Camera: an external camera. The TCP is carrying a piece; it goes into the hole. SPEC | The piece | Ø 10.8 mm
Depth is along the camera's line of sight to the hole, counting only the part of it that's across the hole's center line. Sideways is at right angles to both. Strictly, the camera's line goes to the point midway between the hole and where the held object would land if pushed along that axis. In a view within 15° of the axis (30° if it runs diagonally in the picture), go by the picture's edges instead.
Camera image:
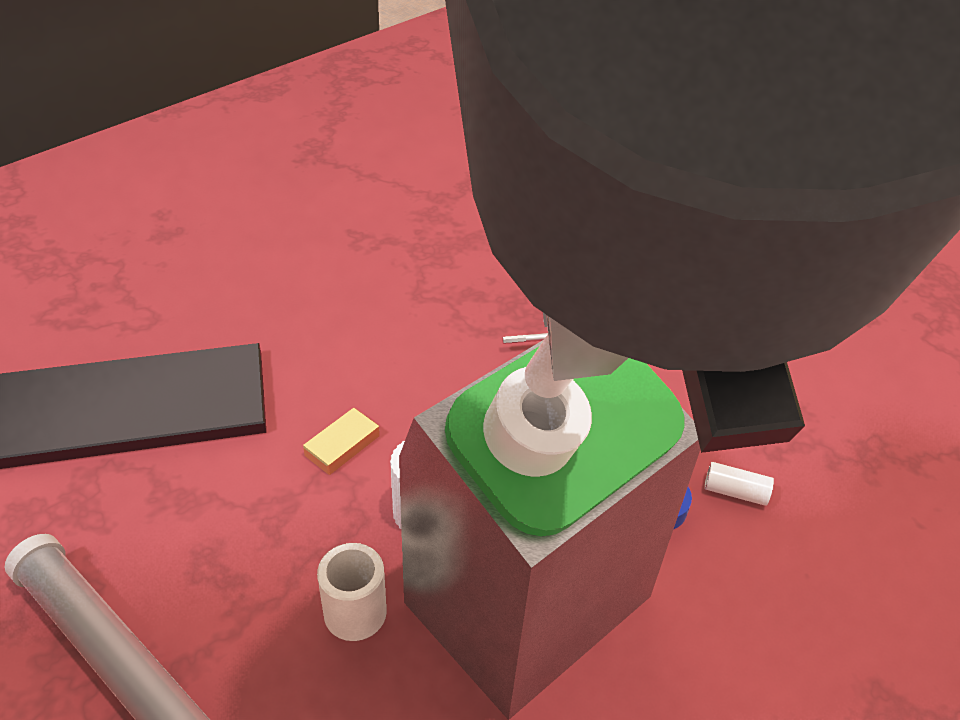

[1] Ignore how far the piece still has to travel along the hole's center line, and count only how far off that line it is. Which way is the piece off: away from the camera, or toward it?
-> away
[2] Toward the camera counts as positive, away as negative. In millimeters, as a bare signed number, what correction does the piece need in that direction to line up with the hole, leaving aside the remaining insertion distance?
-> 4.2
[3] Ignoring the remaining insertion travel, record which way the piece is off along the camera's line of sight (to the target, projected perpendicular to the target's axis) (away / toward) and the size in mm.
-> Away, 4.2 mm
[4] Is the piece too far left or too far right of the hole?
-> left
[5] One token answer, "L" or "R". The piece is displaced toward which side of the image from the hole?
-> L
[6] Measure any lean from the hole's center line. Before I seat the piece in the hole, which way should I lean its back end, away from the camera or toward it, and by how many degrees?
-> Away from the camera, by 6.2 degrees.
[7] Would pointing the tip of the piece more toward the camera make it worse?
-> No
